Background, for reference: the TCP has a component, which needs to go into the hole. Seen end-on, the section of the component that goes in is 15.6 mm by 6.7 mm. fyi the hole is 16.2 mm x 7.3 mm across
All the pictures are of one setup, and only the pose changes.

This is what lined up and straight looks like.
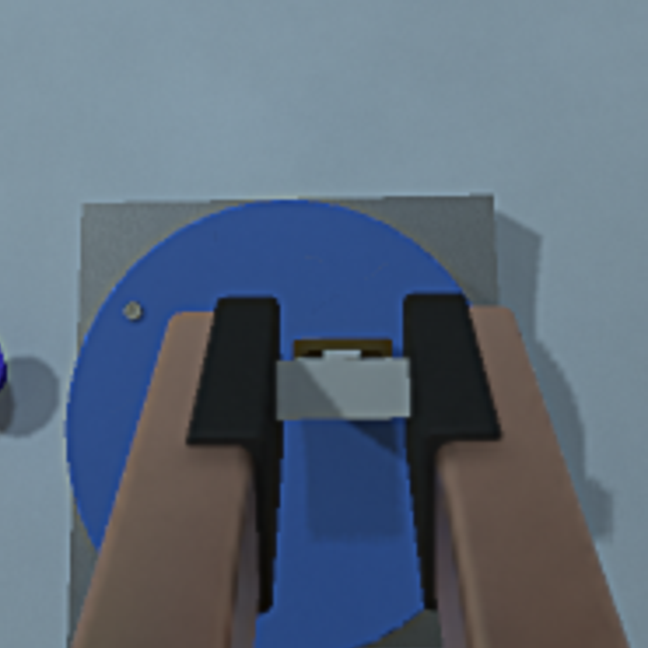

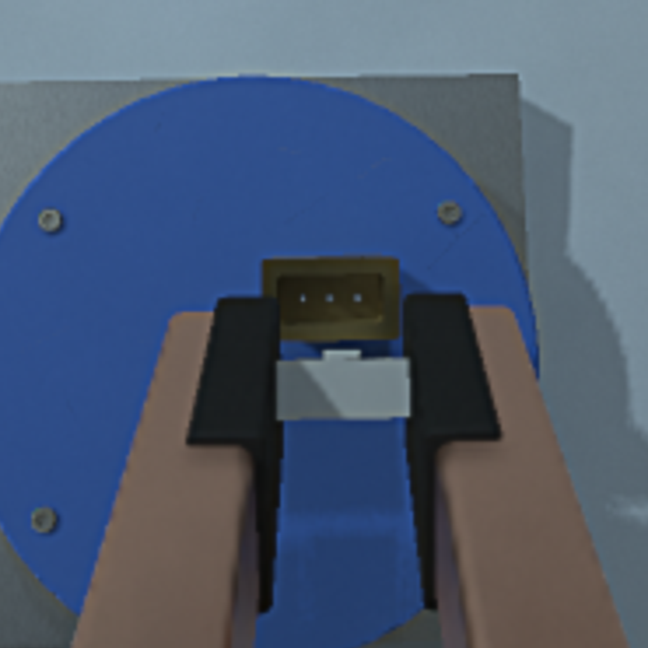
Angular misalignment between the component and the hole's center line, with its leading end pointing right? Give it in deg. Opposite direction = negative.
1.6
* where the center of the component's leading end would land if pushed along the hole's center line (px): [342, 381]

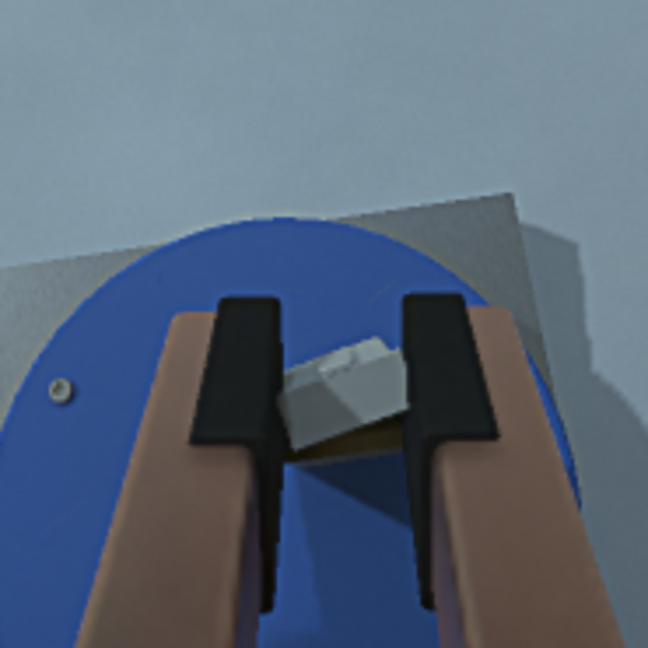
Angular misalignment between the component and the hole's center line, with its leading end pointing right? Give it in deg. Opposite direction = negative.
-4.5
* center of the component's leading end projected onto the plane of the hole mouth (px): [337, 375]

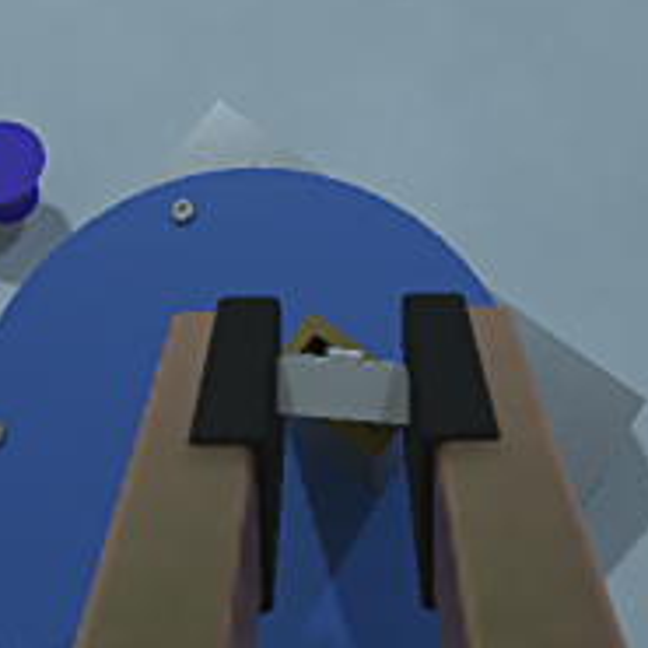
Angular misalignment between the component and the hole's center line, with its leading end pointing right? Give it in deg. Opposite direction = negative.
-1.3
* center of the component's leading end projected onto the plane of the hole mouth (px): [343, 383]

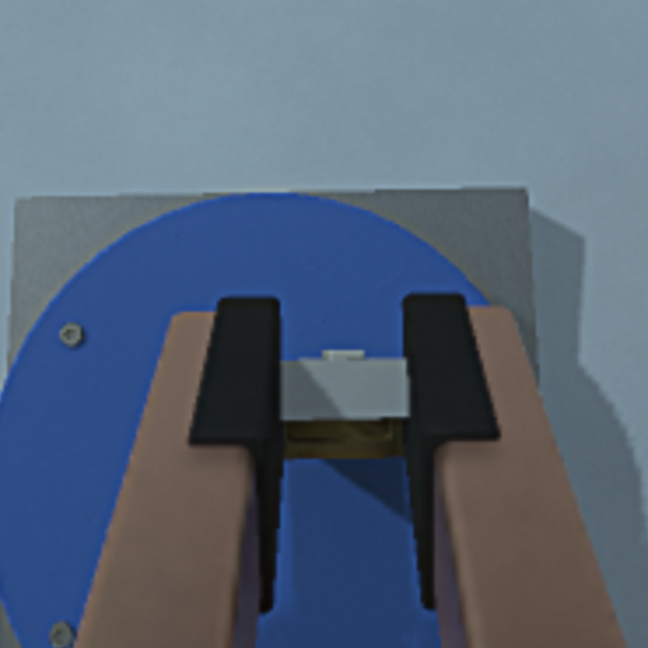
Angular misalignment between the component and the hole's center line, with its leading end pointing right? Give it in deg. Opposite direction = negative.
-5.2
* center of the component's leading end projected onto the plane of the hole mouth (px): [334, 379]

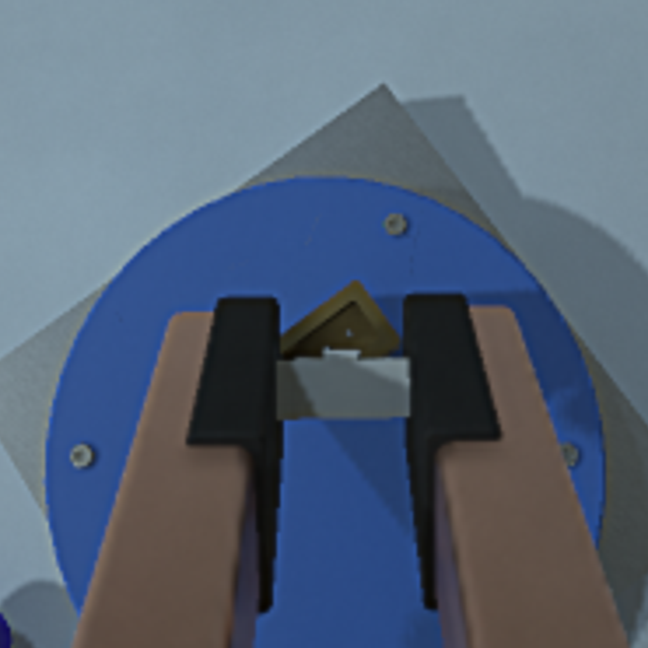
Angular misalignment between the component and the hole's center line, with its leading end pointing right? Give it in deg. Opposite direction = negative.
-3.1
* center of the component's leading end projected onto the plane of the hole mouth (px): [346, 381]

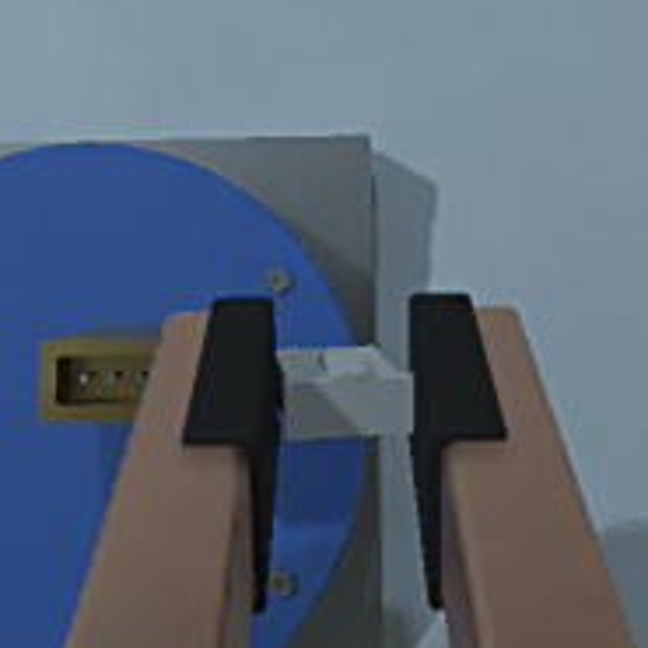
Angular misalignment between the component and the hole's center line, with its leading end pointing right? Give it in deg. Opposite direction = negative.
-9.7
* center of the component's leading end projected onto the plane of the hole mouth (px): [324, 369]

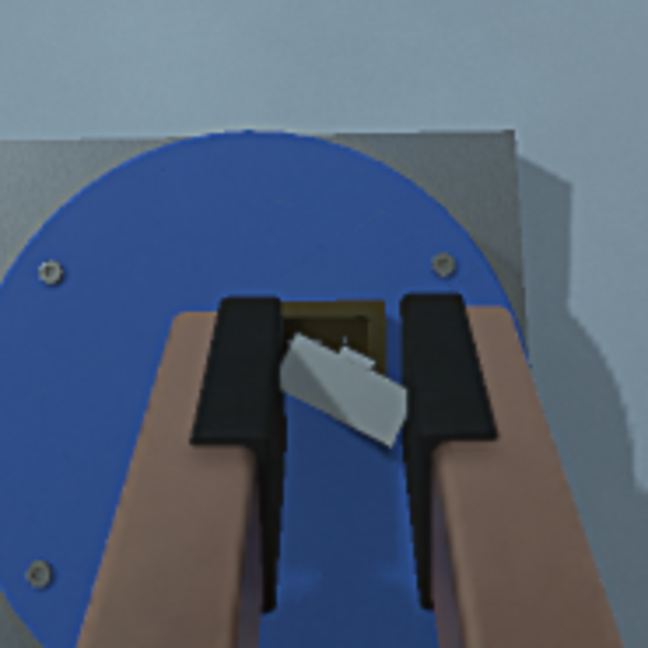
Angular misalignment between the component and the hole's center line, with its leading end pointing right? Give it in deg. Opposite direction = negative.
0.0
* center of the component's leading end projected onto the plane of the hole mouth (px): [343, 381]
